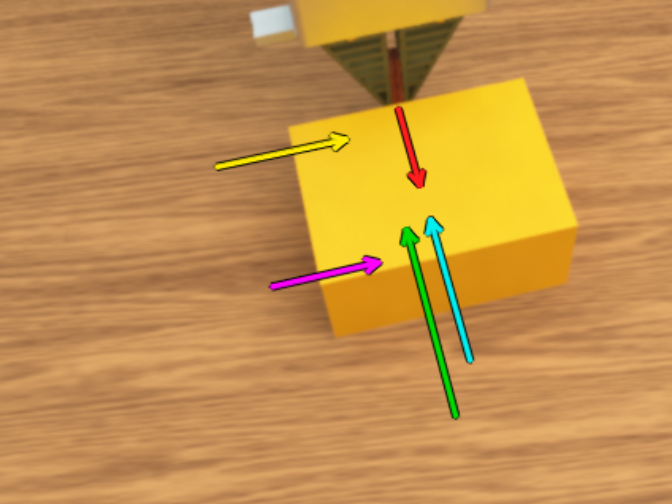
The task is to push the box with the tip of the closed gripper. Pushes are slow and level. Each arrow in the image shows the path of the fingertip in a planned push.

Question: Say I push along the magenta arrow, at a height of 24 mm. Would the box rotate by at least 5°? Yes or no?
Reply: Yes
